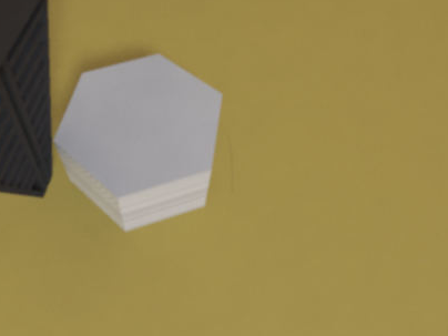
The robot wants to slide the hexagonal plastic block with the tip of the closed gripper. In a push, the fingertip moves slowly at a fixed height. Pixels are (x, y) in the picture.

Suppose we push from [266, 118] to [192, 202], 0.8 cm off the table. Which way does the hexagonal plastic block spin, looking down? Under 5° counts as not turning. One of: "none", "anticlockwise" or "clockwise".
clockwise
